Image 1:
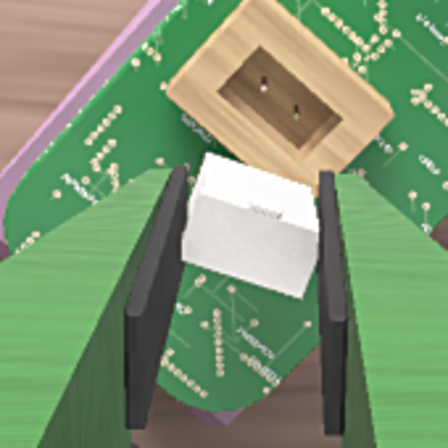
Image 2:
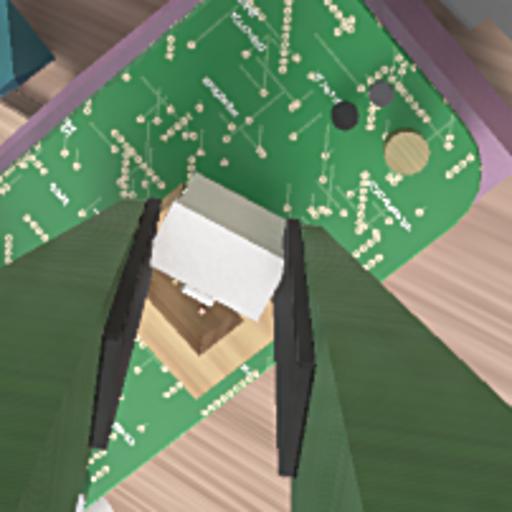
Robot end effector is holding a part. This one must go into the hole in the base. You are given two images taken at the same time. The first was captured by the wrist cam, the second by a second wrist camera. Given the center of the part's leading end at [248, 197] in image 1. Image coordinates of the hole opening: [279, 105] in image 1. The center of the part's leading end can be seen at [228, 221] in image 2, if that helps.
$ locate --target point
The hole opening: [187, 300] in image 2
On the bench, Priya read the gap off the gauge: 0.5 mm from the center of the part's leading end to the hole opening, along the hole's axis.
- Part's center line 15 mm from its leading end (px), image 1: [251, 241]
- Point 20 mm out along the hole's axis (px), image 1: [280, 151]
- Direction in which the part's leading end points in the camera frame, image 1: [-0.04, -0.22, 0.98]
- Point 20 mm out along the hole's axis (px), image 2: [174, 365]
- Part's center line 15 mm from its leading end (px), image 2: [216, 258]
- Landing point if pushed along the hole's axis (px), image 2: [228, 220]
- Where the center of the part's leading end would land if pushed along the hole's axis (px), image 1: [248, 196]
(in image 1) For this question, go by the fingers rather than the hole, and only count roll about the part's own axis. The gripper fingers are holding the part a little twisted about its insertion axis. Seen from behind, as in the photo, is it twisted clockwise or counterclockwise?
Clockwise
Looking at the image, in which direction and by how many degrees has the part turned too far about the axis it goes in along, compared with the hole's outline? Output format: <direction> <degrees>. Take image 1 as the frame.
counterclockwise 22
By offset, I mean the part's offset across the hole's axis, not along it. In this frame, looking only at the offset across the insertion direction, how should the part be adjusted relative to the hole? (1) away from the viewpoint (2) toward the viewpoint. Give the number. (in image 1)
2
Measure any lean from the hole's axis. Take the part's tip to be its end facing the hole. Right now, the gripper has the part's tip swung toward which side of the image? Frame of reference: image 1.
Left
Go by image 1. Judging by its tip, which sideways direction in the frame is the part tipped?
Left
